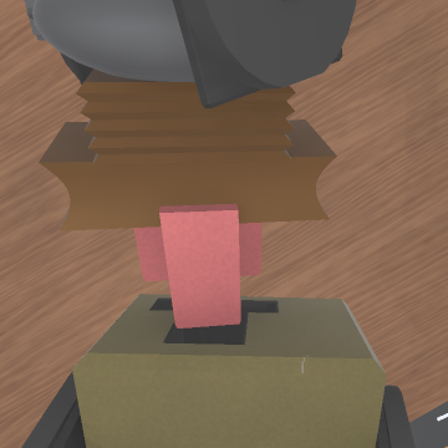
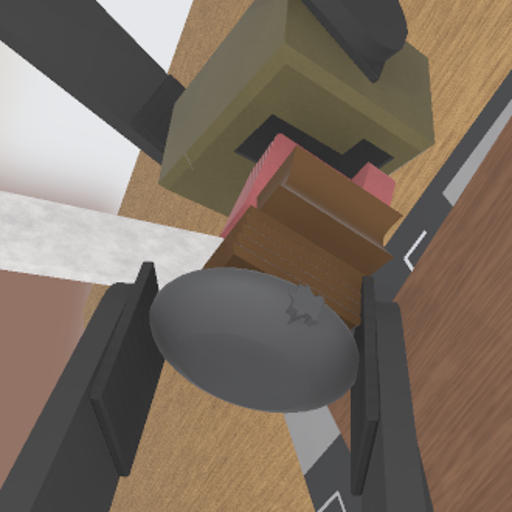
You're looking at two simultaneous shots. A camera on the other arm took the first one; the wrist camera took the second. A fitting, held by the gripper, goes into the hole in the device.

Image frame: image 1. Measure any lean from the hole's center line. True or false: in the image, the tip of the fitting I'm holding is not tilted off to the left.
True

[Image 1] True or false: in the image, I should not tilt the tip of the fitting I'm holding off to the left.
False

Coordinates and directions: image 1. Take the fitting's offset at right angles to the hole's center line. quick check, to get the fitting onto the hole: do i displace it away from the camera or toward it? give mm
toward the camera, 2 mm

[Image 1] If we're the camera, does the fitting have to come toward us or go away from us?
toward us

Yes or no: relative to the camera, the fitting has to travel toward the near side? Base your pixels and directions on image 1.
Yes

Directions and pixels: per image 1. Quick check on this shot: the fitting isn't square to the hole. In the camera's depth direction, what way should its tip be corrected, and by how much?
Toward the camera, 16°

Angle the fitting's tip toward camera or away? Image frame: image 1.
toward

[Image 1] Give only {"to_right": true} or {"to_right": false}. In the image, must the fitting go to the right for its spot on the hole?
{"to_right": true}

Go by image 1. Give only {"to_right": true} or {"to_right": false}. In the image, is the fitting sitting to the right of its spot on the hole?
{"to_right": false}

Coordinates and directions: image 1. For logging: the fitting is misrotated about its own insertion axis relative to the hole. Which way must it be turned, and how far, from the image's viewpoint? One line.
clockwise 9 degrees

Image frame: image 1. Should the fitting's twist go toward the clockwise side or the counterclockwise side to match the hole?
clockwise

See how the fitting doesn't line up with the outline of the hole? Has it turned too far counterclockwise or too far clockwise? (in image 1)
counterclockwise
